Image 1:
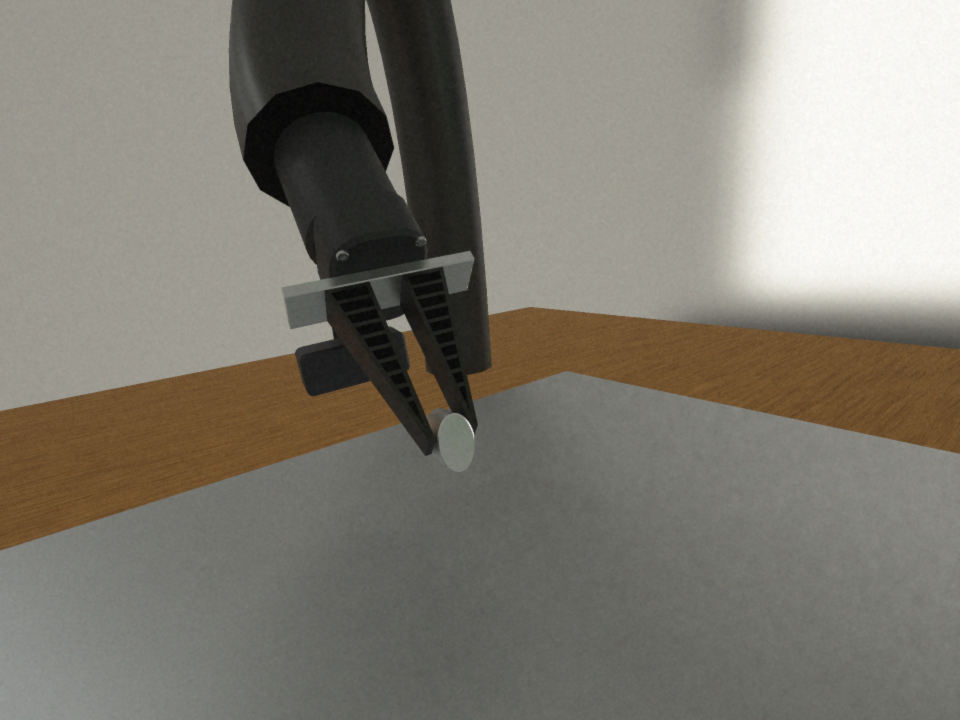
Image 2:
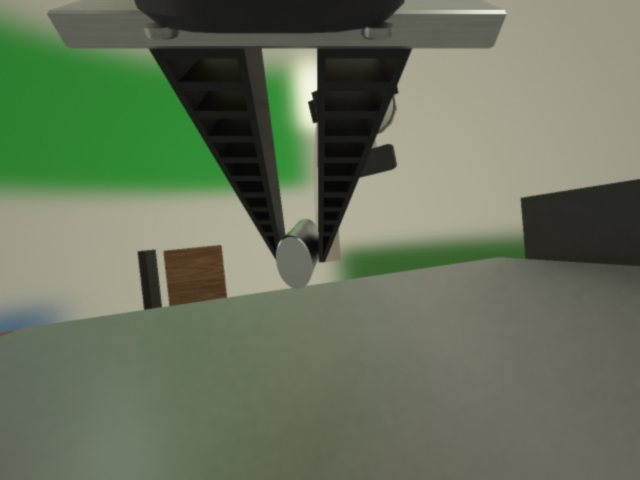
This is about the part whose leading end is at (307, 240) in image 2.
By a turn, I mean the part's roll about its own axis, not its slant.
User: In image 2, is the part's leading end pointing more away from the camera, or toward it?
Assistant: Away
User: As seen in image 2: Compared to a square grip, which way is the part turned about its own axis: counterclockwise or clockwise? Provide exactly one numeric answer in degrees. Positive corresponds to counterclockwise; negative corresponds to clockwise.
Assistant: 8
